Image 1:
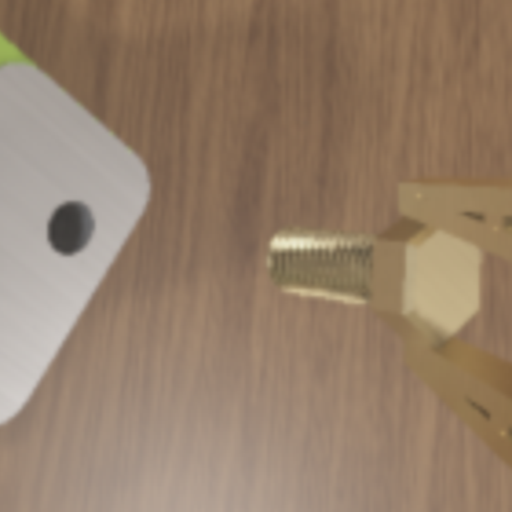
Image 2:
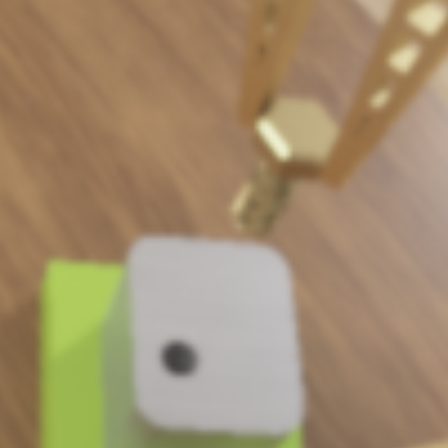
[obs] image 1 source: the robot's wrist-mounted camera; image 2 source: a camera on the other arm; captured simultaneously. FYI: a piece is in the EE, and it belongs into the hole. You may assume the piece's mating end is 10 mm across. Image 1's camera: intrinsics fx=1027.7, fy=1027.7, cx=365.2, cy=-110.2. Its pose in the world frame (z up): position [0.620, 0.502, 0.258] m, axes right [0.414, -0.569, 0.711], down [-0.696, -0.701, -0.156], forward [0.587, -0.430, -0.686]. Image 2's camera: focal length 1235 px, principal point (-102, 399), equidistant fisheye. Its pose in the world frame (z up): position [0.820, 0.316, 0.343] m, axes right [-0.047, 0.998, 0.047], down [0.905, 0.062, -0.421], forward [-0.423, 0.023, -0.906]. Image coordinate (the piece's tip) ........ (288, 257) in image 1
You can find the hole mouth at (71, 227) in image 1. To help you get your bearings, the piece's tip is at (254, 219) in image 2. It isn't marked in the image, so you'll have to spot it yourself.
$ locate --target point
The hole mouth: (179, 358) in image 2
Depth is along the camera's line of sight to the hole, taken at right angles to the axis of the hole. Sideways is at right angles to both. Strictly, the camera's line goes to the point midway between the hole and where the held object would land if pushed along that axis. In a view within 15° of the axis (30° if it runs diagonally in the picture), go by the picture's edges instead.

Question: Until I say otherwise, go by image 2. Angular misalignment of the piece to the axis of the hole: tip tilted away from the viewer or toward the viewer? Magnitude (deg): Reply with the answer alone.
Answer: 0°

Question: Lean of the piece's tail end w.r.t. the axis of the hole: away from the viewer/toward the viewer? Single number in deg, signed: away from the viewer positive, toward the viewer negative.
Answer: 0

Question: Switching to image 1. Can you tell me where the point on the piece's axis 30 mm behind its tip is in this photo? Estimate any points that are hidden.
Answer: (428, 276)

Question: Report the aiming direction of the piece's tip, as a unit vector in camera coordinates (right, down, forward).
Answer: [-0.71, 0.16, 0.69]

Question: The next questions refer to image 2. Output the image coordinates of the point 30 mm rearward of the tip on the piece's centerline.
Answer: (296, 137)

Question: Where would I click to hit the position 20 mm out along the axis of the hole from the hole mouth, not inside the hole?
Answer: (199, 323)

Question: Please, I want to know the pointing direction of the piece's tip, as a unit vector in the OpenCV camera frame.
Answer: [-0.05, 0.42, 0.91]

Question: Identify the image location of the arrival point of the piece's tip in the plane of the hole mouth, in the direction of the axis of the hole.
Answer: (179, 358)

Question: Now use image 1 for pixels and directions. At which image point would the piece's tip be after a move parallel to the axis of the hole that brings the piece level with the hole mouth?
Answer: (71, 228)
